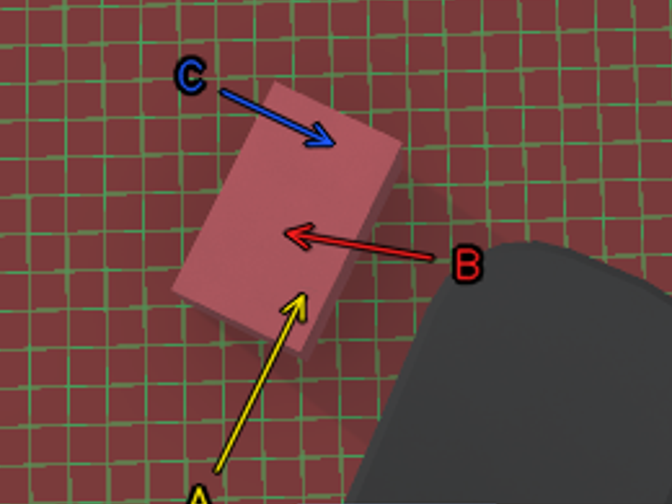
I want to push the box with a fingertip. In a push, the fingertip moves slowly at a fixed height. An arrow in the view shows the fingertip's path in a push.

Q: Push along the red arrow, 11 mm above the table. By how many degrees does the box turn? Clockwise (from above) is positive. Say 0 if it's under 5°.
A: 0

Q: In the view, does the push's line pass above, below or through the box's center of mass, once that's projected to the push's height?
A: Through it

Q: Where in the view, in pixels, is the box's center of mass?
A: [291, 226]

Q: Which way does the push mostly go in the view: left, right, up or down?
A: left

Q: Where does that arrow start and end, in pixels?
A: From [431, 258] to [288, 233]
